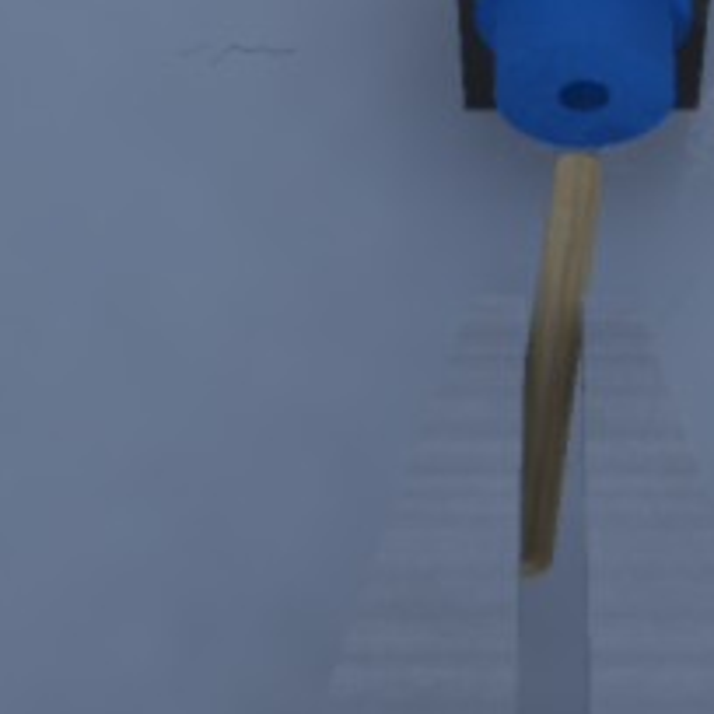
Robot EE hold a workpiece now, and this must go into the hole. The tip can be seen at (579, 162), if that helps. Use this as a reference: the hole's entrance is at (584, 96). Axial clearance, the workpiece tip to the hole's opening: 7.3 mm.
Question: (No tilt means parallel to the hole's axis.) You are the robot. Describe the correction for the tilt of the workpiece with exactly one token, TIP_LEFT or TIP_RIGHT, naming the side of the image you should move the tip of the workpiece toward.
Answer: TIP_LEFT
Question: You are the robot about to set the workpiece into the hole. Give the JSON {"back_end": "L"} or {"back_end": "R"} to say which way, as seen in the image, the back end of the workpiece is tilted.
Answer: {"back_end": "L"}
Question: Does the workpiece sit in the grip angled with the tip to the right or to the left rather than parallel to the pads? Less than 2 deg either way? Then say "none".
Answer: Right
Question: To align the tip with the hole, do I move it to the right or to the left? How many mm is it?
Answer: 0.5 mm right
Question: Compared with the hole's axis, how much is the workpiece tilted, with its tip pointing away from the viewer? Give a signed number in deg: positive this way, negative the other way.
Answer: 1
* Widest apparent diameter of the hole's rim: 52 px
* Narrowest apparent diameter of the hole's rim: 31 px
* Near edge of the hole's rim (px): (584, 80)
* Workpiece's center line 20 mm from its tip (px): (552, 358)
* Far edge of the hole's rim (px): (584, 111)
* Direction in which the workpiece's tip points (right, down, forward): [0.12, -0.77, 0.63]
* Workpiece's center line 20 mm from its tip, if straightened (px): (581, 362)
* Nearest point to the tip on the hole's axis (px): (585, 162)
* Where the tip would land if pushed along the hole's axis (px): (578, 96)
